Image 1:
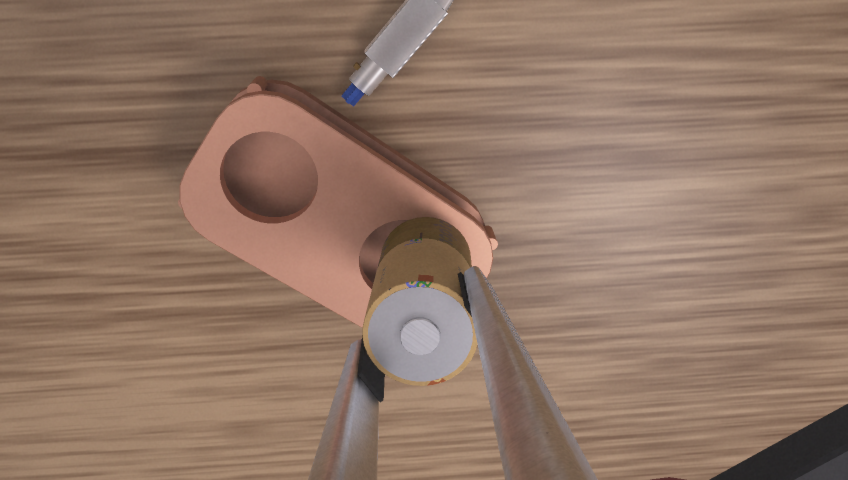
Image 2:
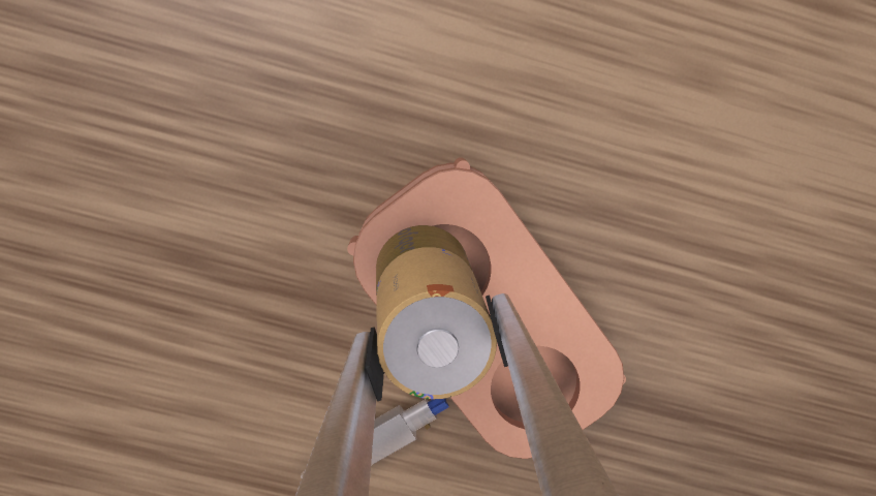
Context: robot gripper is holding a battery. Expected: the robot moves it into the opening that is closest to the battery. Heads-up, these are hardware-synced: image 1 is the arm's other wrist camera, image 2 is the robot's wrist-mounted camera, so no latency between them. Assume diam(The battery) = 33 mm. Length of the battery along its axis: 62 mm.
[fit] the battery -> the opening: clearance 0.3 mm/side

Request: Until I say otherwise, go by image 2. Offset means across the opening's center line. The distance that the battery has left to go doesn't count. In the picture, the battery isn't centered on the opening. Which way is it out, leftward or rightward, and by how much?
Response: Leftward, 8.0 mm
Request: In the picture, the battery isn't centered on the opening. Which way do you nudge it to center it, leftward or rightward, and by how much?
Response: Rightward, 8.0 mm
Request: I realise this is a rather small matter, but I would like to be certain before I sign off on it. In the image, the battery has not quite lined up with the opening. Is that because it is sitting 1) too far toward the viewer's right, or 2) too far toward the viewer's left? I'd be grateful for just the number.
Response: 2
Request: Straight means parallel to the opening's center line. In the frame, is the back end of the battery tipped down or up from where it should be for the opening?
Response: down
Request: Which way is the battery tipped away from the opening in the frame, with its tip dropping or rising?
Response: rising
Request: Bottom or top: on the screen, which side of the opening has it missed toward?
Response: top
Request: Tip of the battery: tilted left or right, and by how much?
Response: Left by 3.0°
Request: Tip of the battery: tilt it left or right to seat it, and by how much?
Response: Right by 3.0°
